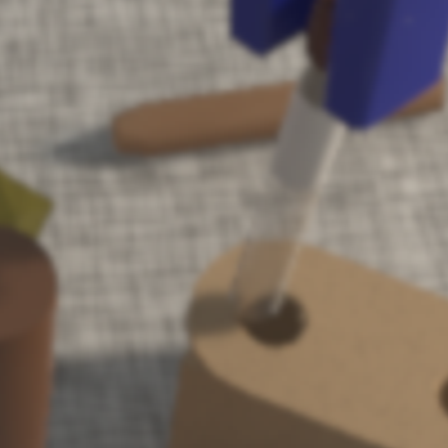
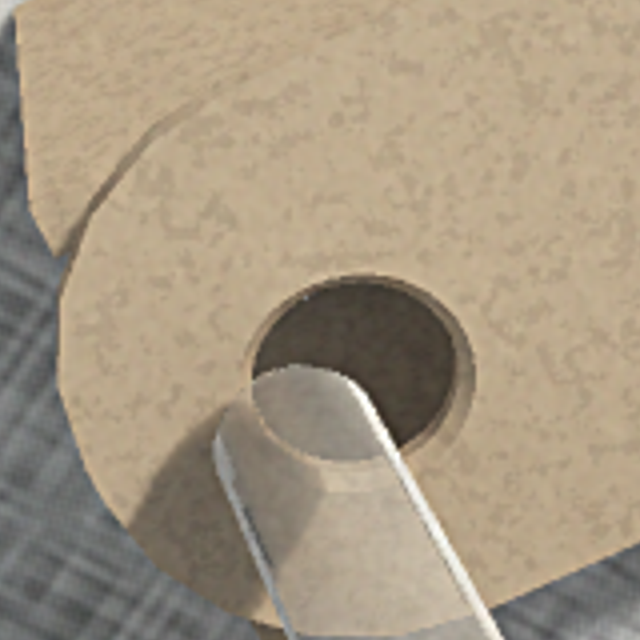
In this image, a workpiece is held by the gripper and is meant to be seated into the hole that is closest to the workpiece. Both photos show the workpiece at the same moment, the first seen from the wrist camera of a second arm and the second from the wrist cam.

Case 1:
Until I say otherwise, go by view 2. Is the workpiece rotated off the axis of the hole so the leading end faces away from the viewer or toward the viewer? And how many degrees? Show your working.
If it were straight, the workpiece would be seen about 27° from end-on
It's seen about 29° from end-on
Its tail end leans 29 - 27 = 2° away from the viewer, so its leading end points toward the viewer
Final answer: Toward, 2°
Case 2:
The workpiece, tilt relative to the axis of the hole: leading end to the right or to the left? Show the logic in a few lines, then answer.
Leading end at [292, 435]
20 mm back along its center line: [387, 628]
If it were straight, that would be at [343, 630]
The difference has a component of 43.0 px to the right
At about 22.45 px/mm, that's 43.0 / 22.45 = 1.9 mm
Its tail end leans asin(1.9 / 20) = 5° that way, so its leading end points to the left
Final answer: Left
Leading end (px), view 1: [253, 301]
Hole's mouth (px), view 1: [272, 318]
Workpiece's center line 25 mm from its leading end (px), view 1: [280, 222]
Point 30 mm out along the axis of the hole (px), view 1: [294, 210]
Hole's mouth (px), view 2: [357, 385]
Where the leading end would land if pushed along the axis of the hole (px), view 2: [287, 414]
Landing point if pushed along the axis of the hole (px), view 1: [251, 309]
